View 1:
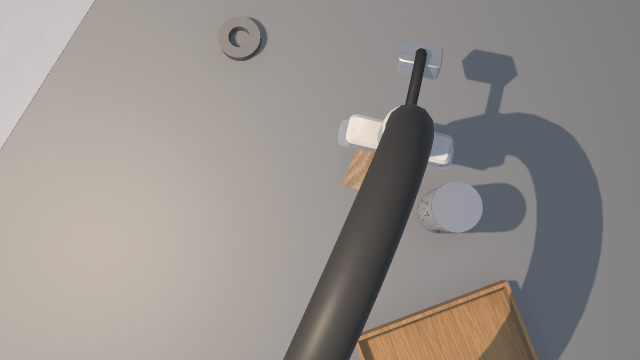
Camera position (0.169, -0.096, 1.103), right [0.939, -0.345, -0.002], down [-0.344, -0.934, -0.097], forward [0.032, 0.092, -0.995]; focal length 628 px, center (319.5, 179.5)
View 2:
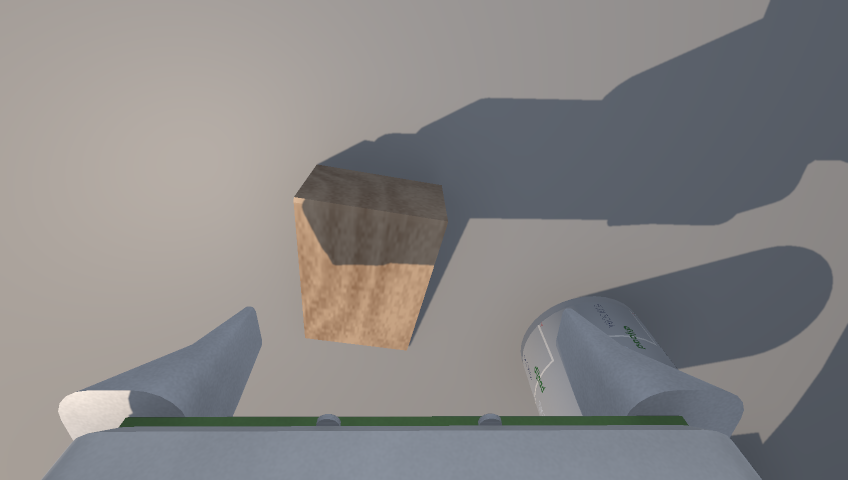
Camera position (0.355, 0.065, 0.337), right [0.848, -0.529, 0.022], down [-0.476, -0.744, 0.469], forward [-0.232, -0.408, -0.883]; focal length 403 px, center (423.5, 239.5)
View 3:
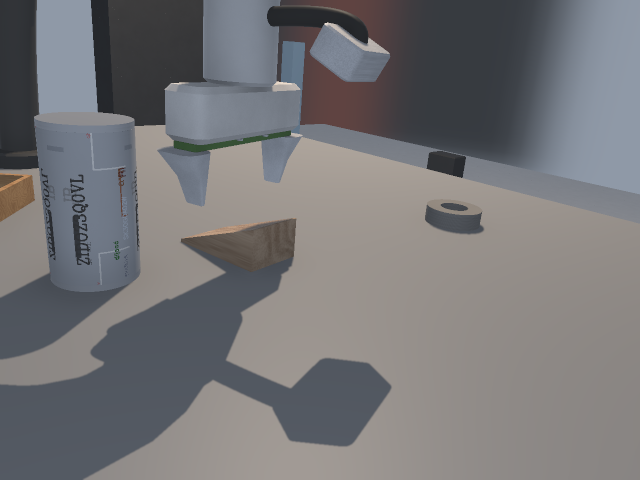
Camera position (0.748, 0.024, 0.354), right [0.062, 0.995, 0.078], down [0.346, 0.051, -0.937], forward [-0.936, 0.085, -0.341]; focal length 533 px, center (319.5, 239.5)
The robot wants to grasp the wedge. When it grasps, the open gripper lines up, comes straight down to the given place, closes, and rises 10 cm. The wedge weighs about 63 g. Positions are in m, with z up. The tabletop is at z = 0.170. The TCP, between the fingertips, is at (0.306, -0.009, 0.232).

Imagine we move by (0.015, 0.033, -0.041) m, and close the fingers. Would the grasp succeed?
No

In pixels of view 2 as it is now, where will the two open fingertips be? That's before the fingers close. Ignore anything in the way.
(263, 179) and (527, 183)

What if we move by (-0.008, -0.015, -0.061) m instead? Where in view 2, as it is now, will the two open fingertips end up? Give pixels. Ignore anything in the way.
(311, 270) and (515, 272)

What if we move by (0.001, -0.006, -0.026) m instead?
(292, 292) and (545, 294)

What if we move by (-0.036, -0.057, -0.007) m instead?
(294, 438) and (528, 437)

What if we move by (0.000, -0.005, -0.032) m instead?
(295, 282) and (539, 284)

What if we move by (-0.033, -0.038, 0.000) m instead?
(264, 426) and (520, 425)

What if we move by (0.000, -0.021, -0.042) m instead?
(324, 293) and (547, 295)
